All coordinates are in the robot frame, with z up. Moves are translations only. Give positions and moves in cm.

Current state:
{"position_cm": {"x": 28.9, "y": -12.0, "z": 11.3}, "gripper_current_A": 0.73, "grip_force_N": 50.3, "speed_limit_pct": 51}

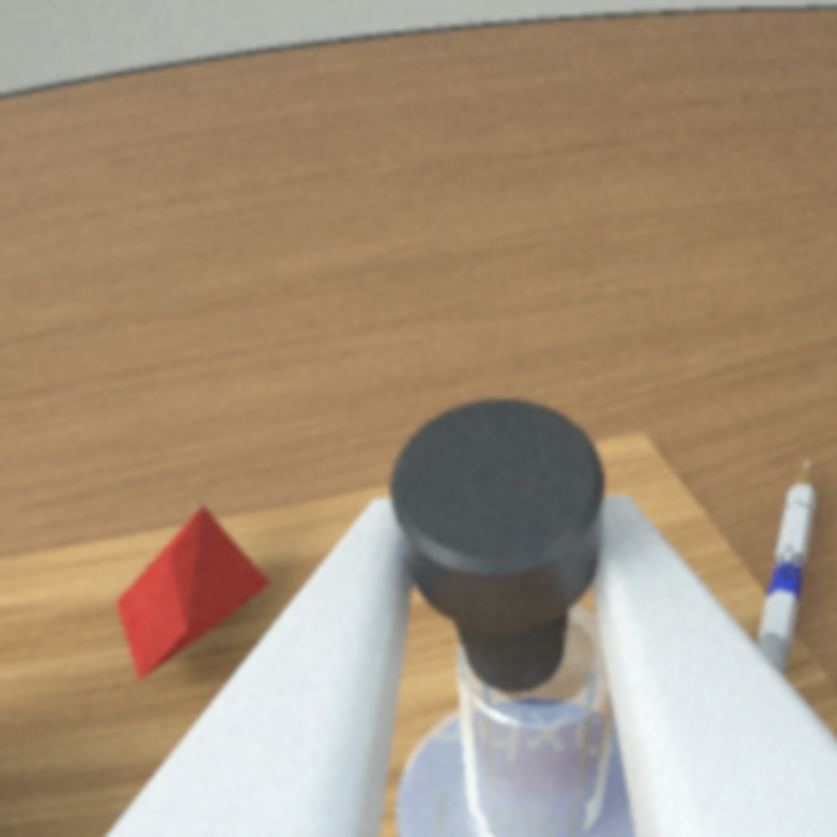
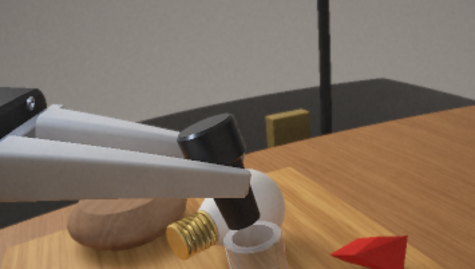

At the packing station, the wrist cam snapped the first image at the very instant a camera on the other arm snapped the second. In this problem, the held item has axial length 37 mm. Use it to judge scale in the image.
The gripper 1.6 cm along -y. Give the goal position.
{"x": 28.9, "y": -13.6, "z": 11.3}
